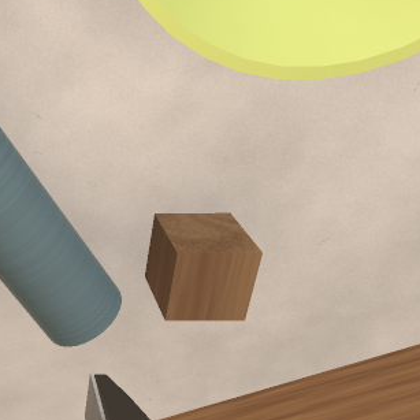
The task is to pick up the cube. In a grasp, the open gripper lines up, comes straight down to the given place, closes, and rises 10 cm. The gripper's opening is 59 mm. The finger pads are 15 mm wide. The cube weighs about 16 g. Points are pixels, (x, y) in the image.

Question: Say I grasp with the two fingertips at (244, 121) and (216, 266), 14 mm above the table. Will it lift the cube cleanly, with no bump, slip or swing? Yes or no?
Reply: No
